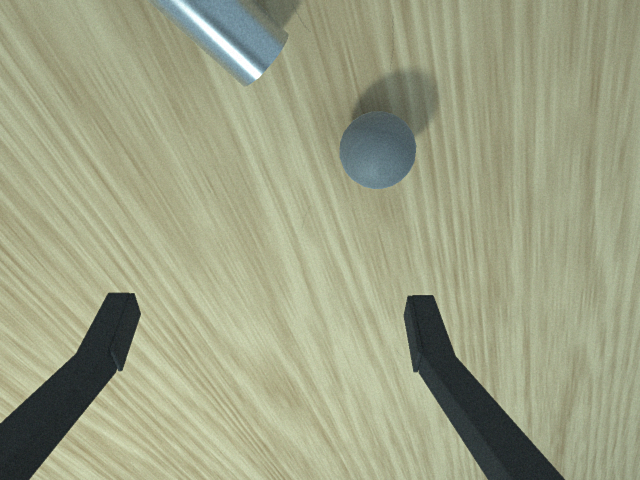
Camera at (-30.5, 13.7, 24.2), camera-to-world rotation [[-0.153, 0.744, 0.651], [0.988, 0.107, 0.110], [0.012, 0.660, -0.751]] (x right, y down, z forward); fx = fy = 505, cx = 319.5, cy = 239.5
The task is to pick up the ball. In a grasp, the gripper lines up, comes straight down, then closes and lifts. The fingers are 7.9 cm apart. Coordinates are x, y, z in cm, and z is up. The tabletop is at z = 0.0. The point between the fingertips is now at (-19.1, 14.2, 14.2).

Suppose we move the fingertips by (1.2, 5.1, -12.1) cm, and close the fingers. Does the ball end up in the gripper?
Yes.

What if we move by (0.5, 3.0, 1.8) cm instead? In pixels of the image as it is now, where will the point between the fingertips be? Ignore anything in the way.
(373, 374)

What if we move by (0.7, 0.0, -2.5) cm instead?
(274, 264)
